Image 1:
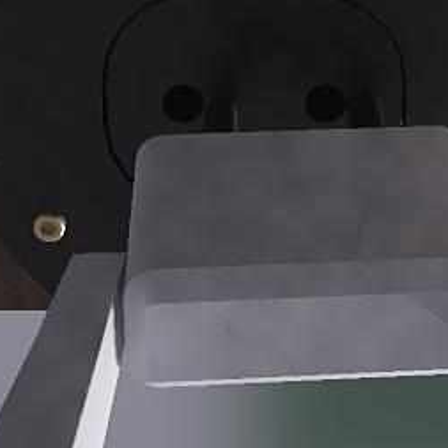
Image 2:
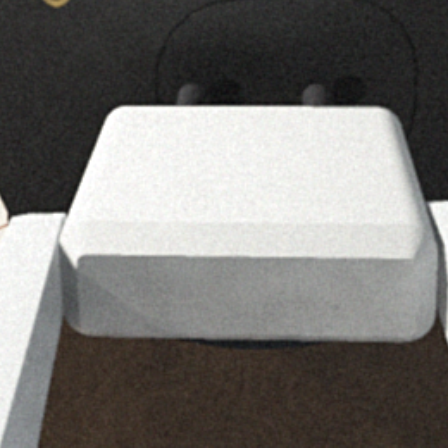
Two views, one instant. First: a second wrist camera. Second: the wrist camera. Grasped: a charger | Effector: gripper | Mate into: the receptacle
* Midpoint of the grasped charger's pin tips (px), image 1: (291, 108)
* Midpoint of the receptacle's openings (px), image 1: (254, 103)
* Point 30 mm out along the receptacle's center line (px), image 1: (243, 214)
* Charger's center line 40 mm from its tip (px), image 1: (313, 284)
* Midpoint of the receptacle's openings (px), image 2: (286, 93)
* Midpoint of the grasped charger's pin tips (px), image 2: (254, 95)
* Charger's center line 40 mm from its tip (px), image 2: (248, 245)
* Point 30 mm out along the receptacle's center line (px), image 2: (308, 205)
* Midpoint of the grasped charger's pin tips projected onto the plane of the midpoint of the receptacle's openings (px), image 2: (254, 92)
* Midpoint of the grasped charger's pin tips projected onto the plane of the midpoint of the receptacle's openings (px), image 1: (292, 105)
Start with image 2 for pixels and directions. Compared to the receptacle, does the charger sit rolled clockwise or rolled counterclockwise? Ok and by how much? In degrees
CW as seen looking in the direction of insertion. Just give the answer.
0 degrees
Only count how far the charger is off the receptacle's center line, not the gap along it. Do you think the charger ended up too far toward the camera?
Yes
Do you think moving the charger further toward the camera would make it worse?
Yes
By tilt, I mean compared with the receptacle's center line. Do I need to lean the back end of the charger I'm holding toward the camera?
No.
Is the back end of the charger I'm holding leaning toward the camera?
Yes.
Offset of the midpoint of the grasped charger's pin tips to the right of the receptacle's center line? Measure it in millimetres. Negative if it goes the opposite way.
-5.0
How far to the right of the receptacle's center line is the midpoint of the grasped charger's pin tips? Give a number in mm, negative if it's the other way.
-5.0
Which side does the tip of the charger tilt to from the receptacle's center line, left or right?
Right
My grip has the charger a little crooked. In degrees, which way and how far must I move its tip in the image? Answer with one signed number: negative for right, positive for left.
4°
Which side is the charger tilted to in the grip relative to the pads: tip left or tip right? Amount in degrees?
Right, 4 degrees
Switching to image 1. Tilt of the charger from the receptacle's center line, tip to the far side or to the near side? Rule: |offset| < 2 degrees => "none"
Near side
